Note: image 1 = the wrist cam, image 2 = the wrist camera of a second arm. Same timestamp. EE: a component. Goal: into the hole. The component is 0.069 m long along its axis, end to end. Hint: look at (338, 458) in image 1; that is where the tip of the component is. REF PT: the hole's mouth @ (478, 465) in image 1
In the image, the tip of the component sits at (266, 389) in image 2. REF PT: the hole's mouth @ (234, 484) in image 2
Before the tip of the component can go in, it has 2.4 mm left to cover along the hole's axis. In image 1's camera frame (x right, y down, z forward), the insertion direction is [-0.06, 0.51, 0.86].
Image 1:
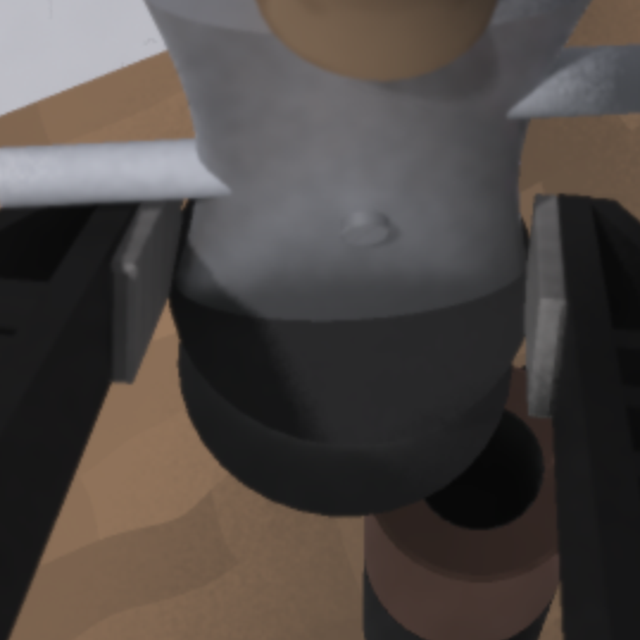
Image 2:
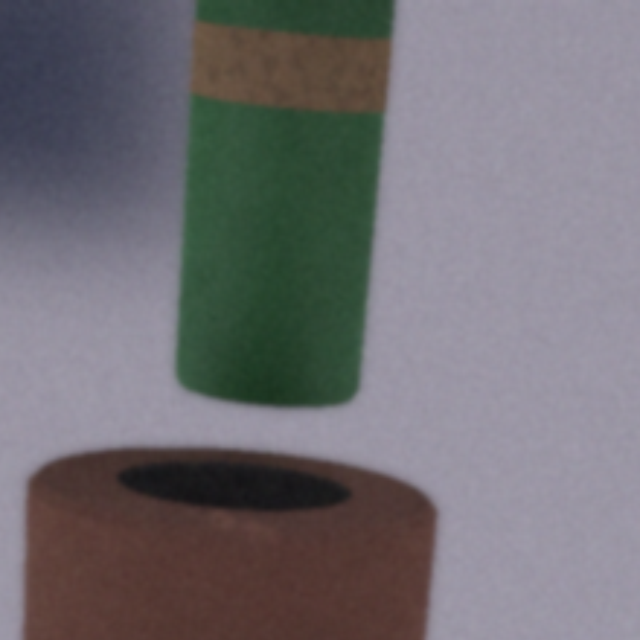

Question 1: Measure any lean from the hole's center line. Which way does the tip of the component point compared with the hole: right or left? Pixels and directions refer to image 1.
Left
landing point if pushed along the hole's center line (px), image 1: (338, 469)
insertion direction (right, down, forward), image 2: [-0.08, 0.92, 0.37]
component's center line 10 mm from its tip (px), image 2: (284, 157)
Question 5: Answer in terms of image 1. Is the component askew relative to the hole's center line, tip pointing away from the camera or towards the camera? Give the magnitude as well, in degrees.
towards, 1°
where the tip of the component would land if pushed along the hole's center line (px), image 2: (263, 441)
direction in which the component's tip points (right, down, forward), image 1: [-0.09, 0.52, 0.85]
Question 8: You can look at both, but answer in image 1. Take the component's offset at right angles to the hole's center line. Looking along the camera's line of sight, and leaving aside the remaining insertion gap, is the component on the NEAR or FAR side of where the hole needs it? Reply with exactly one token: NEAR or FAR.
NEAR
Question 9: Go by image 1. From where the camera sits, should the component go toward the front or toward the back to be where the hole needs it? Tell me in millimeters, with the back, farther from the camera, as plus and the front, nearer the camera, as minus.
+1.0 mm
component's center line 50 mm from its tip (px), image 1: (367, 89)
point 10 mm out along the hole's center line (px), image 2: (249, 231)
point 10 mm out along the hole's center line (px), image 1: (487, 417)
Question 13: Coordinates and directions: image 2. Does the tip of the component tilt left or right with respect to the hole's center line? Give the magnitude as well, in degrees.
left, 1°
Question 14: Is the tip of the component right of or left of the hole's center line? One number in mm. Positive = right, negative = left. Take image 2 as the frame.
+1.1
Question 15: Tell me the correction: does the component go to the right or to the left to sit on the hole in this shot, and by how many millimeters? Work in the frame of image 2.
To the left, 1.1 millimeters
